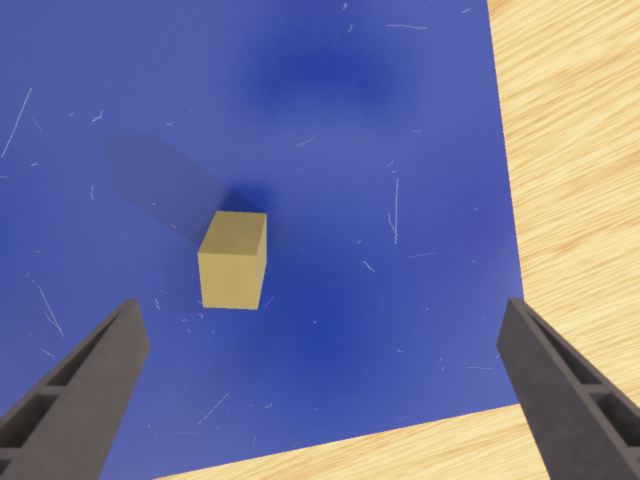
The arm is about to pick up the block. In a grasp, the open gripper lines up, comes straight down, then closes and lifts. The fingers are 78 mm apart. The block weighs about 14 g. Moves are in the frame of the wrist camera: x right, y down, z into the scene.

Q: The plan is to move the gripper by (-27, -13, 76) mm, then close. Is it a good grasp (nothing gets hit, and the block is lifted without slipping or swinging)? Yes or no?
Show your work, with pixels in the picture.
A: Open fingertips: (152, 254) and (352, 253)
Their height above the table: 15 mm
Way in: clear.
The fingers overlap it by 17 mm from their tips.
Width at the pads: 20 mm
Once gripped, the pads press on it head-on.
Weight: about 14 g
Center of mass: (236, 258), 1 mm horizontally from the middle of where it's gripped
The pads can hold that.
Answer: Yes

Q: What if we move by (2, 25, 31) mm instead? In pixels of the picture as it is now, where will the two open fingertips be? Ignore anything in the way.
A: (194, 389) and (465, 388)

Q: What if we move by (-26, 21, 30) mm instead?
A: (96, 376) and (367, 376)

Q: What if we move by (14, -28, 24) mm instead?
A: (230, 204) and (515, 203)

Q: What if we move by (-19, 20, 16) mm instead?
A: (95, 388) and (400, 387)

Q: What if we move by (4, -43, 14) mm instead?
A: (183, 140) and (497, 138)

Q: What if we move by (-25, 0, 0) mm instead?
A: (31, 323) and (389, 322)

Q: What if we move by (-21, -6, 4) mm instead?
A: (58, 292) and (401, 291)
